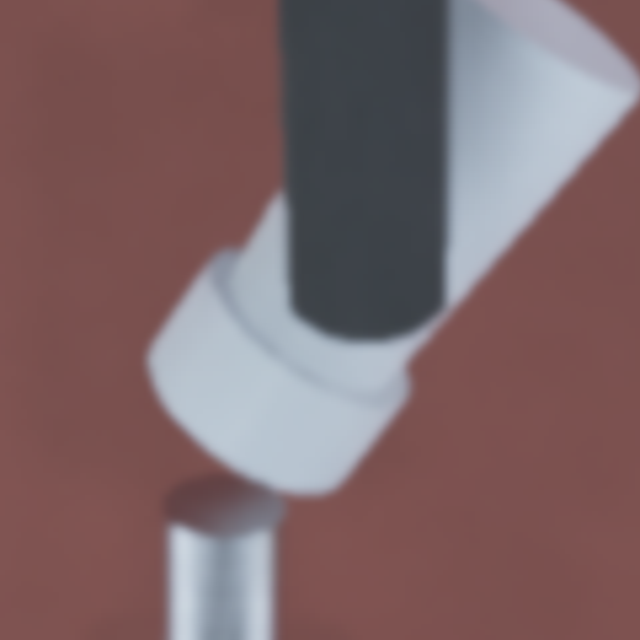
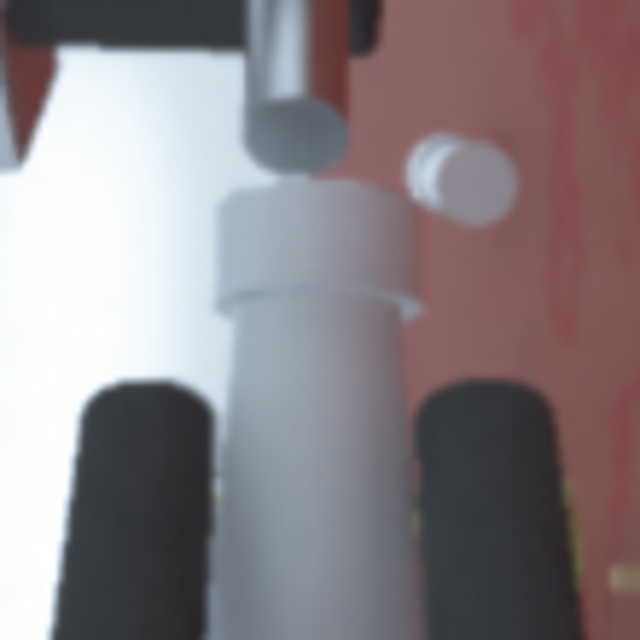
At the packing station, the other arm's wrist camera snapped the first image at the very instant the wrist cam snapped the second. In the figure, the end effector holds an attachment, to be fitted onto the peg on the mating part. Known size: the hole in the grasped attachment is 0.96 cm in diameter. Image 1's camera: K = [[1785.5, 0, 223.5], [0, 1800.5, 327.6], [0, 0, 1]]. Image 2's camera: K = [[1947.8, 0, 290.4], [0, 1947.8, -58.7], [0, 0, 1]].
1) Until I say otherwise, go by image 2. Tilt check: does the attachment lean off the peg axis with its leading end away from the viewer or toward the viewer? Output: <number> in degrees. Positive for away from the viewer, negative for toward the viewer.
-31
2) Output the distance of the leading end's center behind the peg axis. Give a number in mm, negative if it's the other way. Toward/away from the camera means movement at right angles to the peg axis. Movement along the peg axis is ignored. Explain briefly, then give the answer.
Image 2: leading end at (318, 206), peg at (295, 137)
Image 1: leading end at (247, 413), peg at (224, 505)
Let g be the gap along the axis, d the offset away from image 2's camera, and s the offset to the right in image 2
s ≈ 1.9 mm
In image 2 it looks 5.4 mm out along the axis: 0.67 g + 0.75 d - 0.01 s = 5.4
In image 1 it looks 1.6 mm across the axis (right is positive): 1.0 d + 0.07 s = 1.6
Solving: g = 6.4 mm, d = 1.5 mm
Answer: 1.5
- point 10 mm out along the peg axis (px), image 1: (225, 380)
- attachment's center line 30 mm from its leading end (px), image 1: (495, 69)
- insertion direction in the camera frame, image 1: [-0.01, 0.90, 0.44]
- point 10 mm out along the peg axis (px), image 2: (294, 223)
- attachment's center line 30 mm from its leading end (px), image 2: (315, 604)
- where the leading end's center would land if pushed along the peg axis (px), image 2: (318, 150)
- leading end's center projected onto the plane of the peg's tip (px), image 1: (245, 492)
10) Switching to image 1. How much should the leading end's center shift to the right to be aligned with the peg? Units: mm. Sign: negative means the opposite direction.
-1.5
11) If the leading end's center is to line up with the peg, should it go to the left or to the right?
left
